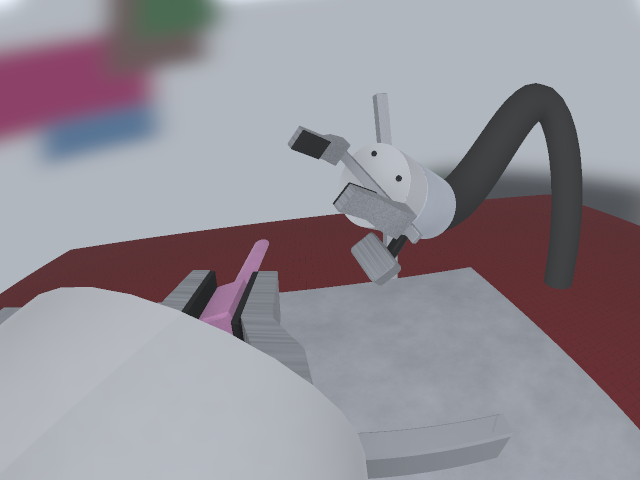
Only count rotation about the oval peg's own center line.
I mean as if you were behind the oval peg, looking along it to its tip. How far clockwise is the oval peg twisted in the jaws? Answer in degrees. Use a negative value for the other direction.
-19.8
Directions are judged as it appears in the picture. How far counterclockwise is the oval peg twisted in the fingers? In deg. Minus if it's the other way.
19.8
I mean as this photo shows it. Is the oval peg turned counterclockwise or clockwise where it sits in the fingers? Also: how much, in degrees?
Counterclockwise, 19.8°
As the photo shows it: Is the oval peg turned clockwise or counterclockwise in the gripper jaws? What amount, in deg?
Counterclockwise, 19.8°
